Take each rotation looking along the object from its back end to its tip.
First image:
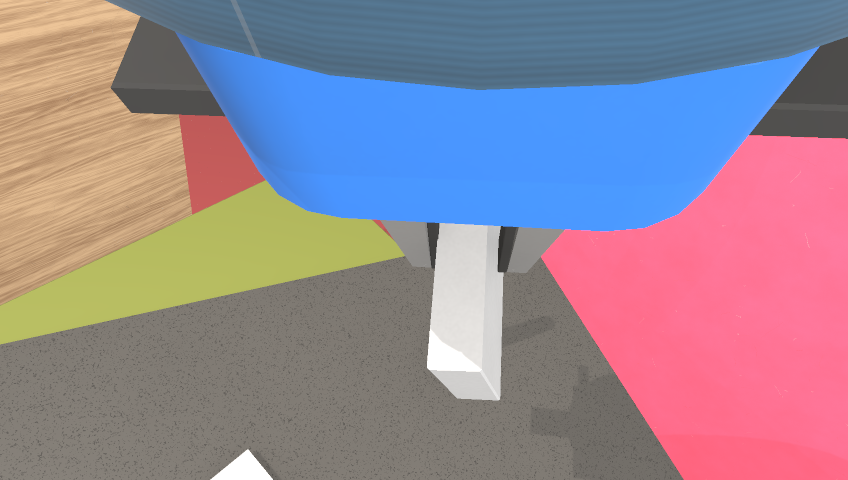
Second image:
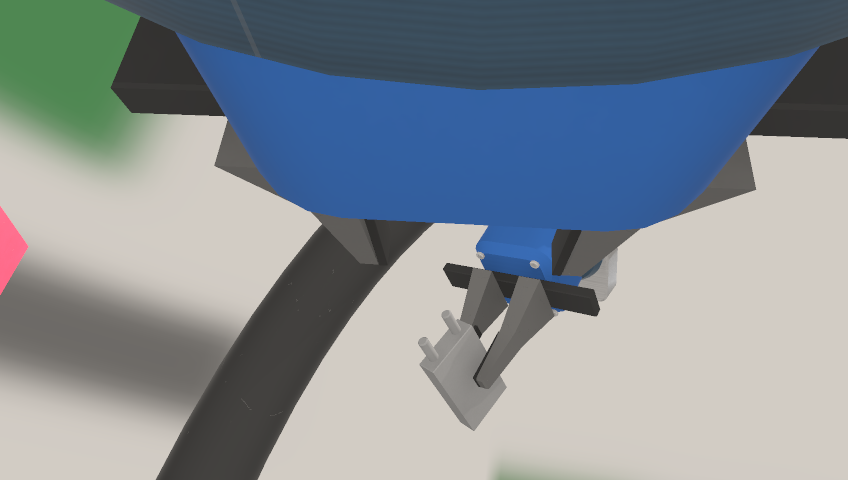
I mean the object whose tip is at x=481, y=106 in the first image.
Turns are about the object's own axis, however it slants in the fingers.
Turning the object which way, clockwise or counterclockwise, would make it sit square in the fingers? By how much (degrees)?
Clockwise, 10°

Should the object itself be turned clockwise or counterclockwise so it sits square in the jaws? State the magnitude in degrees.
Clockwise, 10°
